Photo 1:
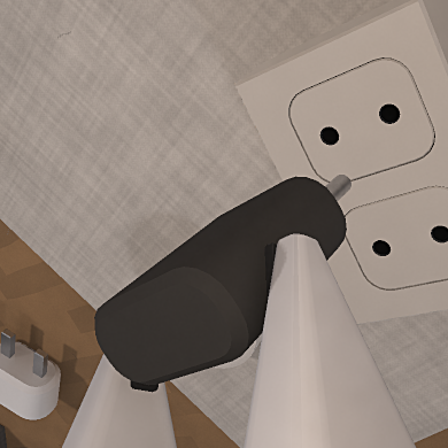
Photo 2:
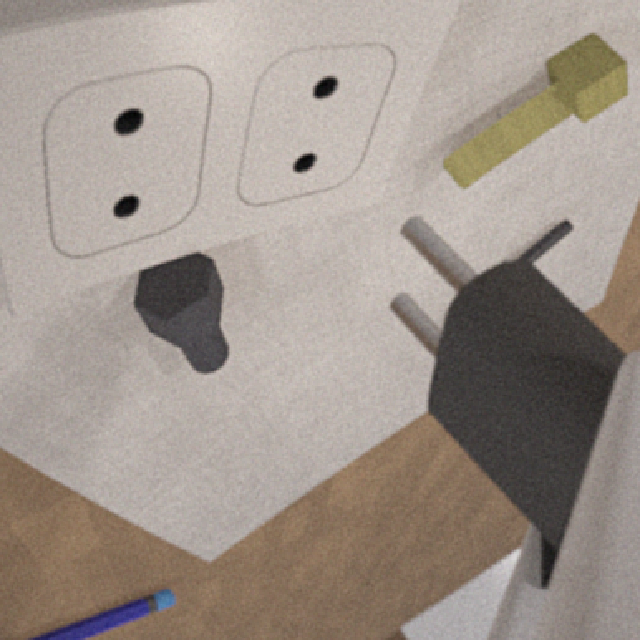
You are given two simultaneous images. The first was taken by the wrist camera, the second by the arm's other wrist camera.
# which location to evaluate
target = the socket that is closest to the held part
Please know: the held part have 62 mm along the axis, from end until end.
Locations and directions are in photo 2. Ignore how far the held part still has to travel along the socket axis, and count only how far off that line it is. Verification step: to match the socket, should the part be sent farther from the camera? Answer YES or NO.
YES
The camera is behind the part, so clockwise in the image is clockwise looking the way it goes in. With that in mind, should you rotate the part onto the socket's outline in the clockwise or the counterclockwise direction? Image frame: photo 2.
Rotate it in the clockwise direction.
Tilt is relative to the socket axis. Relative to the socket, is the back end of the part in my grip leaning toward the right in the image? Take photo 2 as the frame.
Yes
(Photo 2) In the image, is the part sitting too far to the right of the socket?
No
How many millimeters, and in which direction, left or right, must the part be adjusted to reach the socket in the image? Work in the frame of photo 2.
2 mm, right
